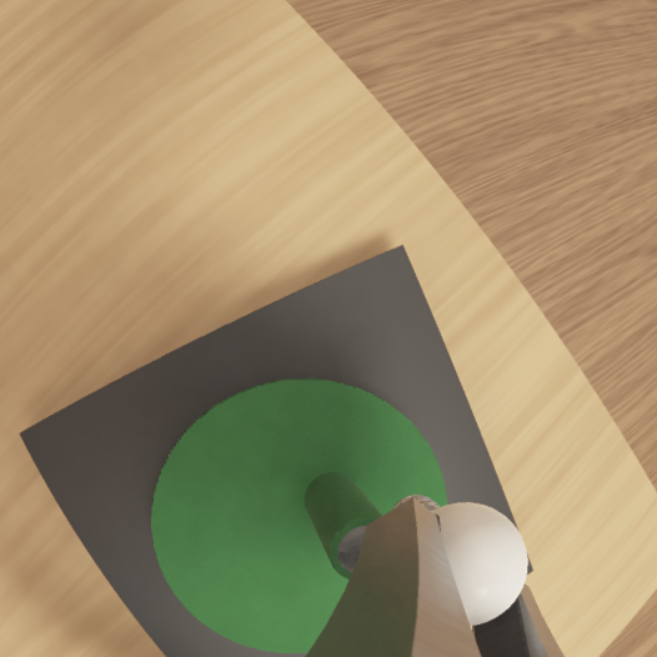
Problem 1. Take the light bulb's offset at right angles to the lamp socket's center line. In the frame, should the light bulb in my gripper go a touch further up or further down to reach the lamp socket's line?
down

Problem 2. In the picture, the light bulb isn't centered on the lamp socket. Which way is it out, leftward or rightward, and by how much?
Rightward, 10.4 mm

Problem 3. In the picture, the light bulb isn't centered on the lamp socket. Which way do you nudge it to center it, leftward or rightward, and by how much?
Leftward, 10.4 mm

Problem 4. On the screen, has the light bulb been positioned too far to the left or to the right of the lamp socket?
It has been positioned too far to the right.
